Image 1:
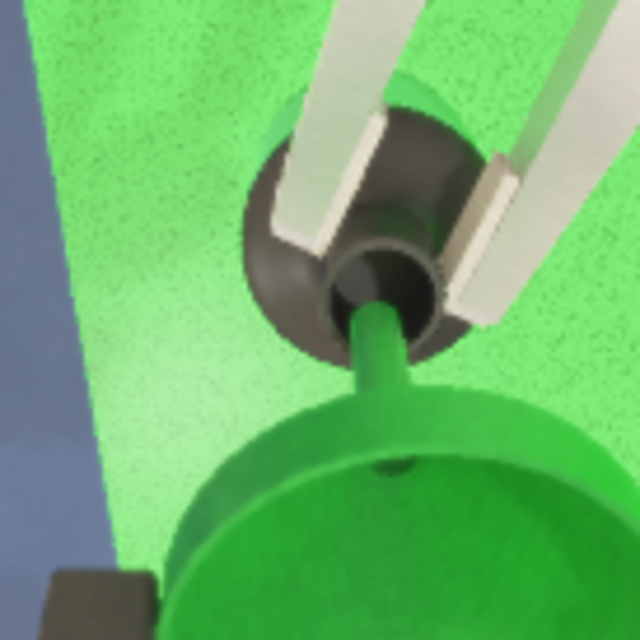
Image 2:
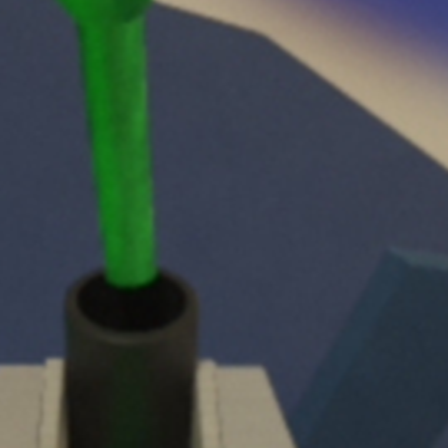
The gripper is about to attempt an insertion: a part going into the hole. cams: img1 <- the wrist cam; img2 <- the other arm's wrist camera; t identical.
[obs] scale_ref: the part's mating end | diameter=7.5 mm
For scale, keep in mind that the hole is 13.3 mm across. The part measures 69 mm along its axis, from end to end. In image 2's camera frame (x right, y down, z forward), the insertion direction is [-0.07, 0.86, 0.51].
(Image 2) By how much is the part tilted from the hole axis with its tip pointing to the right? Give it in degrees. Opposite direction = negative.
6
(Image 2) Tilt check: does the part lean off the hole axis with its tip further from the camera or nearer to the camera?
nearer
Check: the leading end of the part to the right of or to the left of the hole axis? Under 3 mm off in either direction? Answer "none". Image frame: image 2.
none
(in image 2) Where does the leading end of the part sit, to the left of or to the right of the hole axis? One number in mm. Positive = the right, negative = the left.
-0.2
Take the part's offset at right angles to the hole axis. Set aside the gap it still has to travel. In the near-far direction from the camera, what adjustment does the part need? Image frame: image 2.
Move it nearer the camera.
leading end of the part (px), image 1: (374, 324)
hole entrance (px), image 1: (382, 301)
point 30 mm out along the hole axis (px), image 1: (391, 372)
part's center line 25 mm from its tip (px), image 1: (387, 423)
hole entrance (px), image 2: (131, 299)
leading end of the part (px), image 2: (130, 274)
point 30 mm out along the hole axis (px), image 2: (137, 69)
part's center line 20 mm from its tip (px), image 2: (116, 116)
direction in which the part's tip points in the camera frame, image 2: [0.04, 0.92, 0.38]
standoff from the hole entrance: 1.9 mm
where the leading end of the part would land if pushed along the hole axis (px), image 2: (130, 286)
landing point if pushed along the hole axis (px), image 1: (374, 320)
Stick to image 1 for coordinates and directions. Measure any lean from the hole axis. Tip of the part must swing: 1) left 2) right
2
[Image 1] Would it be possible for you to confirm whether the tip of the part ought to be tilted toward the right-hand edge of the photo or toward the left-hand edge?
It ought to be tilted toward the right-hand edge.
